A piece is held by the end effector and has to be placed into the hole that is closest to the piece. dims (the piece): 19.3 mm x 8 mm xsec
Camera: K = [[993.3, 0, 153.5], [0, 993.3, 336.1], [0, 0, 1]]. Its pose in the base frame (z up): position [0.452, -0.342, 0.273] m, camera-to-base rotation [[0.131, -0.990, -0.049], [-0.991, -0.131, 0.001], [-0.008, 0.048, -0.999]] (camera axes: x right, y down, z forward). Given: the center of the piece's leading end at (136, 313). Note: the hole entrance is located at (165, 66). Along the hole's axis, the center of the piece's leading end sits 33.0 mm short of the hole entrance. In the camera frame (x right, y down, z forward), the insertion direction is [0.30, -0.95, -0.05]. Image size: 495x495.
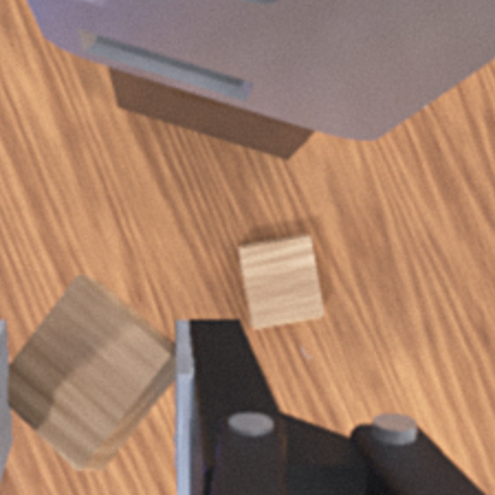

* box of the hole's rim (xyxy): [87, 34, 243, 96]
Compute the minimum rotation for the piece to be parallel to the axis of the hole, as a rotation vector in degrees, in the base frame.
[1, 4, 20]
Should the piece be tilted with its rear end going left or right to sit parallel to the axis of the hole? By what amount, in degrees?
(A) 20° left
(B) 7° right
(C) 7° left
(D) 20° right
D
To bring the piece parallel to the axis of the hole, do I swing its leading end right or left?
left
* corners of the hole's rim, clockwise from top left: (87, 34), (243, 82), (237, 96), (92, 51)
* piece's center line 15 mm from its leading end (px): (75, 393)
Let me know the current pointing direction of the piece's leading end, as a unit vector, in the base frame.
[0.86, -0.50, 0.06]
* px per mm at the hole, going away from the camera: 1.6
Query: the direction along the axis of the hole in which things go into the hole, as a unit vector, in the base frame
[0.99, -0.17, 0.00]
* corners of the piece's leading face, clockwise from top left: (87, 275), (103, 283), (186, 352), (172, 346)
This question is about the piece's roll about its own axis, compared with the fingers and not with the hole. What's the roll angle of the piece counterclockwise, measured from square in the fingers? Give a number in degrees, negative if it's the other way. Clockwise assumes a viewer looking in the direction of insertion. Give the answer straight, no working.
26
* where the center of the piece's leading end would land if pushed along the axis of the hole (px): (203, 97)
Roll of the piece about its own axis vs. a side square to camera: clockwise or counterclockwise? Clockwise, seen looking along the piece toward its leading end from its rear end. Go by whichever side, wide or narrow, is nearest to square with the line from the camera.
counterclockwise
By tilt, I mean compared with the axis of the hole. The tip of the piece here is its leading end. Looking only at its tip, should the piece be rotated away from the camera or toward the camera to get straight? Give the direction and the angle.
Away from the camera, 5°
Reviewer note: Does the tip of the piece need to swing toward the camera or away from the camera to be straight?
The tip needs to swing 5° away from the camera.
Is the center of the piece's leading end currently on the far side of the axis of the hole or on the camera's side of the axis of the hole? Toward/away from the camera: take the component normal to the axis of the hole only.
far side
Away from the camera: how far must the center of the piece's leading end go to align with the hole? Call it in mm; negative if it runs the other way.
-12.4
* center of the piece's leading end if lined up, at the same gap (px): (93, 303)
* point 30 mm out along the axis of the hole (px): (99, 282)
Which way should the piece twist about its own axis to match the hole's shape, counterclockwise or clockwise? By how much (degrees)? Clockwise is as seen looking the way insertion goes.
23° clockwise
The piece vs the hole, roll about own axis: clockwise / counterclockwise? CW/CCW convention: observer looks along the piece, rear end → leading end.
counterclockwise
